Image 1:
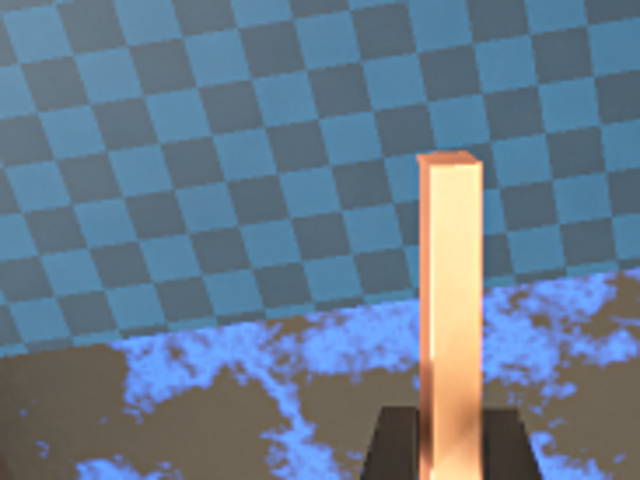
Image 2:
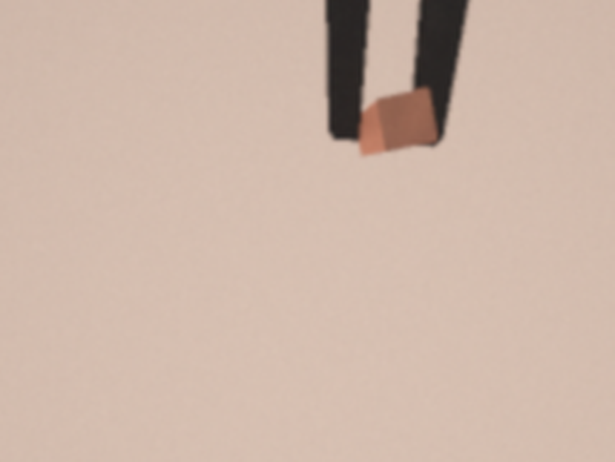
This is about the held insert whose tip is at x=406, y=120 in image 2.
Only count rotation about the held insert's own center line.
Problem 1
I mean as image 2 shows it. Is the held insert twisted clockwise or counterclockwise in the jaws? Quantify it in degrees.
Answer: counterclockwise, 16 degrees
